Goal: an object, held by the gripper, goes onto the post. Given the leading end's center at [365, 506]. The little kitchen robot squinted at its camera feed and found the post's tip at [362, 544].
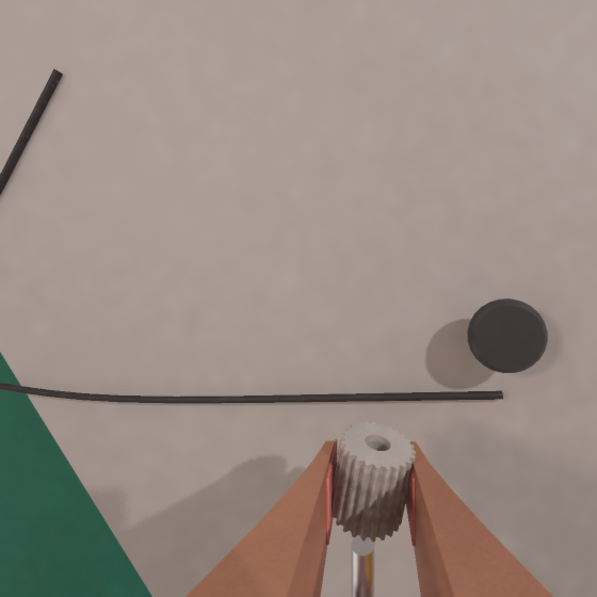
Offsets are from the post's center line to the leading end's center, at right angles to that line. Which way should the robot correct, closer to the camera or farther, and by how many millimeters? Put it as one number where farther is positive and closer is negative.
+2 mm
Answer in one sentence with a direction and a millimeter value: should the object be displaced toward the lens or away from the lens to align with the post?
It should be displaced 2 mm away from the lens.
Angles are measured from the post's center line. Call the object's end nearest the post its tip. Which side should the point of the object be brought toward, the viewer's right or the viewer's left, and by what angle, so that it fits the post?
The viewer's right, 11°
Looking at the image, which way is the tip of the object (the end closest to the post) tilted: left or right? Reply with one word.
left
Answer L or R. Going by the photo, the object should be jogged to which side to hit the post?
L
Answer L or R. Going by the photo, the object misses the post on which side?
R
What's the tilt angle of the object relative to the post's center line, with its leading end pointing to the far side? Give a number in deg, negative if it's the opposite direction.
0
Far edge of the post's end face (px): [362, 533]
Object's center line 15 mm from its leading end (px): [374, 458]
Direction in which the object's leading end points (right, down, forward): [-0.19, 0.98, 0.06]
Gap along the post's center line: 14 mm
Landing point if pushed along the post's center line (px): [365, 550]
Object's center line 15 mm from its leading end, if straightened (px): [365, 458]
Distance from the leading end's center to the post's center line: 2 mm
